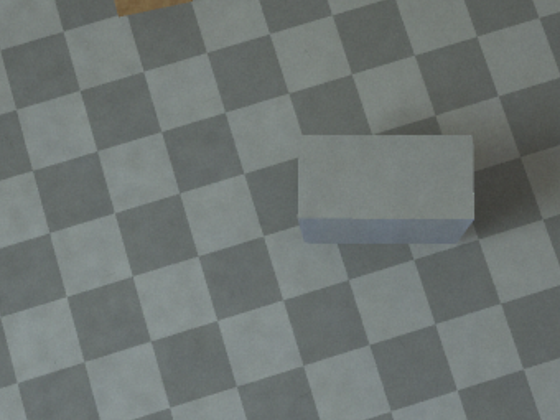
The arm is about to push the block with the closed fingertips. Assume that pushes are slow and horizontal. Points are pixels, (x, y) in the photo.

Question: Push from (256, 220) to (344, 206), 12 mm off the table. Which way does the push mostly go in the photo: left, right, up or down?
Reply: right

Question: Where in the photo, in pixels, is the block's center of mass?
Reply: (382, 193)

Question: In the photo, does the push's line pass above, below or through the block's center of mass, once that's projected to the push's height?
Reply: Through it

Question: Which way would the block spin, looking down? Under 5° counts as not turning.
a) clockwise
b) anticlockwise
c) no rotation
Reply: c
